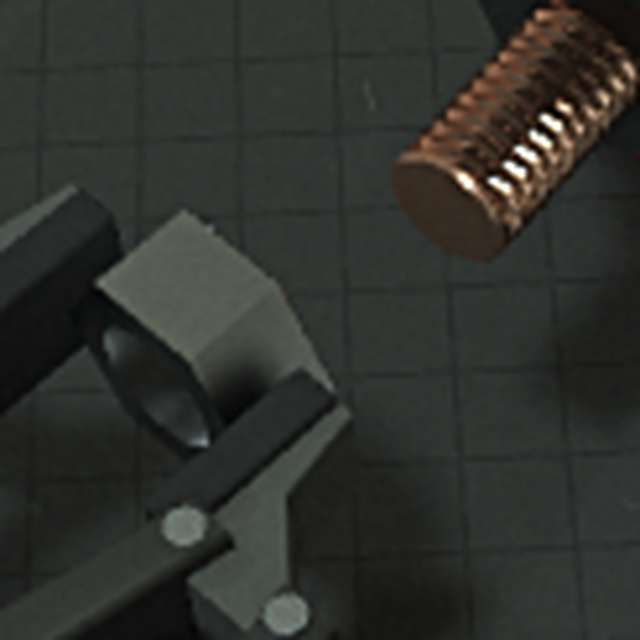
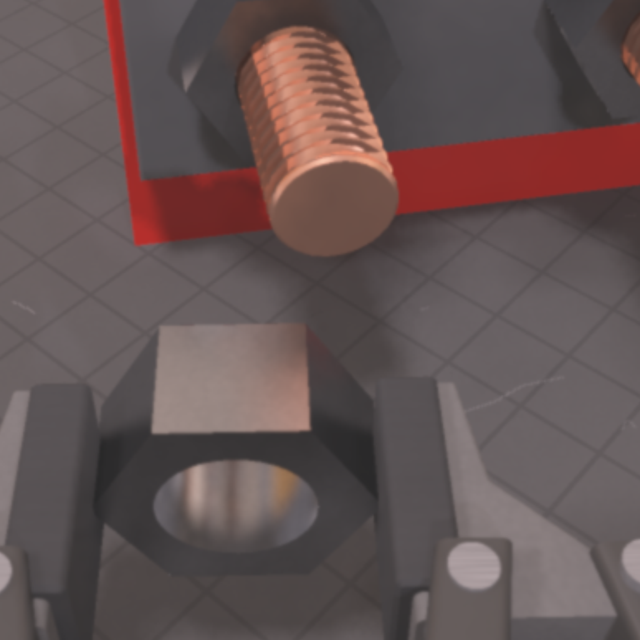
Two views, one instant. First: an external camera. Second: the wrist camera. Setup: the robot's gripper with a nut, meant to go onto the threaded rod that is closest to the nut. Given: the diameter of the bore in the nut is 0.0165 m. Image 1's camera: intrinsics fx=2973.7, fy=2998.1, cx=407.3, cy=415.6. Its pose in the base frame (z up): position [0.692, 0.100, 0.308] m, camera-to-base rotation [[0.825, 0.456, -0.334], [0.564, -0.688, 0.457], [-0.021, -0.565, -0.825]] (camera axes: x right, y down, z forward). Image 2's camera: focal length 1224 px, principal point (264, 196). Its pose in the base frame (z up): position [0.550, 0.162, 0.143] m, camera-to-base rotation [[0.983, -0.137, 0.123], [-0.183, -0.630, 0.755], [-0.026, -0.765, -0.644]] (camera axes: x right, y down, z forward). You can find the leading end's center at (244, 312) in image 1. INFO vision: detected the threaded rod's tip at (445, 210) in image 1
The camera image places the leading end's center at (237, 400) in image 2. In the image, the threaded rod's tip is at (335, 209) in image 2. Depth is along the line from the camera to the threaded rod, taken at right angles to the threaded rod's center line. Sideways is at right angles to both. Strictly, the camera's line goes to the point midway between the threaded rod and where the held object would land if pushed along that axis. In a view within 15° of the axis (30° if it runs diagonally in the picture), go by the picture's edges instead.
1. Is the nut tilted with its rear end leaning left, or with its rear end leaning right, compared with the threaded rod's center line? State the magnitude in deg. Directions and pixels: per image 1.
6.4 degrees left
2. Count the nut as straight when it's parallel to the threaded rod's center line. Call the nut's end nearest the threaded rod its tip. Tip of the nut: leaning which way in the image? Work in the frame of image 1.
Right
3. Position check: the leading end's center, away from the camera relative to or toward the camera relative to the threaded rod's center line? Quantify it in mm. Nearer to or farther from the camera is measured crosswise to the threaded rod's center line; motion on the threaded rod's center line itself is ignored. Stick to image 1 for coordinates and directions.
14.8 mm away
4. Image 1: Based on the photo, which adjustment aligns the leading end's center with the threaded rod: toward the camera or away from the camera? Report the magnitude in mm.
14.8 mm toward
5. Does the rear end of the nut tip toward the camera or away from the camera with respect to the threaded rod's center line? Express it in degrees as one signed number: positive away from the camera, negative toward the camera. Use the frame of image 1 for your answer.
6.0
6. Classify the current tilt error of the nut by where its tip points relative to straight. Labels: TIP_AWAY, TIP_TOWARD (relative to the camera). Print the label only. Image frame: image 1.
TIP_TOWARD
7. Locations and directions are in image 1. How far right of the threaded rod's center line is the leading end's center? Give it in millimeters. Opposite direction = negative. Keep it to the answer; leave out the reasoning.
-8.8
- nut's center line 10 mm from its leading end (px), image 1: (179, 367)
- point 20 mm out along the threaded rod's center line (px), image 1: (336, 331)
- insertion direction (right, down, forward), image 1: [0.59, -0.67, 0.45]
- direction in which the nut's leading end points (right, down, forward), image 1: [0.70, -0.62, 0.35]
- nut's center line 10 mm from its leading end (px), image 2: (236, 478)
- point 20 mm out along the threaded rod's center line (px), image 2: (372, 332)
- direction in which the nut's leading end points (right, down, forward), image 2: [-0.01, -0.68, 0.74]
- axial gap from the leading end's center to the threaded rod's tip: 18.6 mm
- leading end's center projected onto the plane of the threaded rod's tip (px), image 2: (216, 283)
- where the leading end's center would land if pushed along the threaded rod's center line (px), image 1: (344, 204)
